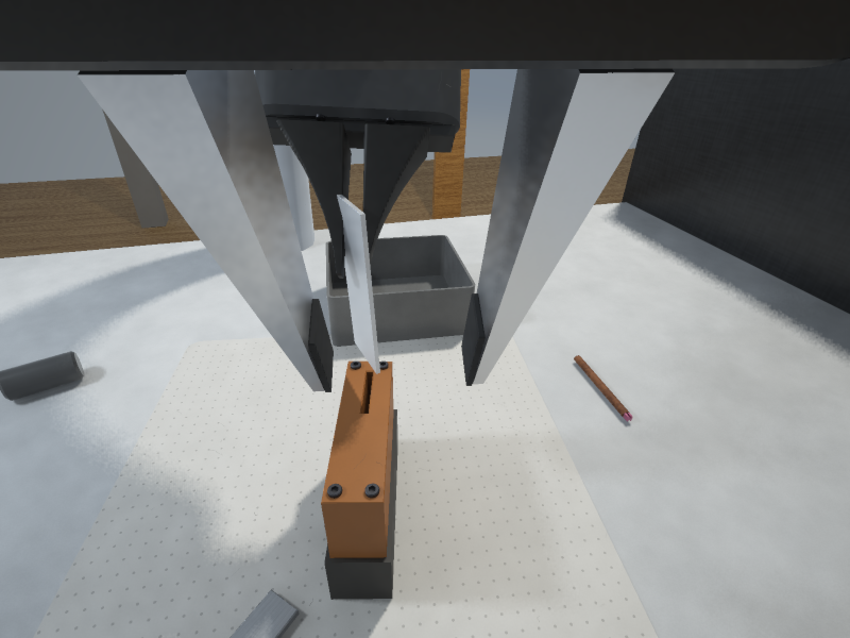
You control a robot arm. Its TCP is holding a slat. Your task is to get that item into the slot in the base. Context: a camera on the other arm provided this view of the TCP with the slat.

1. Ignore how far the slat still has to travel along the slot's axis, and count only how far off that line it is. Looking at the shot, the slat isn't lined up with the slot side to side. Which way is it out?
Right

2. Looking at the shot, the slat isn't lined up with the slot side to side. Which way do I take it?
Left

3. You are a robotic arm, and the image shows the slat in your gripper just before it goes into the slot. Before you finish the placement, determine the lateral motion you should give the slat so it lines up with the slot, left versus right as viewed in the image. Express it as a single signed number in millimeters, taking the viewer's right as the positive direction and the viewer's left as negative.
-1 mm

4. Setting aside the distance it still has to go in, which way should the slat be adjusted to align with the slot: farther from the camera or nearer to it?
Nearer

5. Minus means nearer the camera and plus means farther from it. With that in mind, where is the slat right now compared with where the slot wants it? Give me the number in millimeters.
+8 mm

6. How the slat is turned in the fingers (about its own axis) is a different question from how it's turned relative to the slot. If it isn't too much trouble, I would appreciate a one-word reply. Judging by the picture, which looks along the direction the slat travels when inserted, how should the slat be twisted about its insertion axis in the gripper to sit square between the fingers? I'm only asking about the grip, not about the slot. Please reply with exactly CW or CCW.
CW

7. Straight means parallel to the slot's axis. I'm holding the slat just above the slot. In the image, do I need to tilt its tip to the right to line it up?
No

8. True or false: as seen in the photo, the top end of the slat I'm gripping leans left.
True

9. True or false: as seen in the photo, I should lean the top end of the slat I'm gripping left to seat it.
False

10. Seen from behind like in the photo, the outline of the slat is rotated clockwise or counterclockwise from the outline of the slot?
counterclockwise
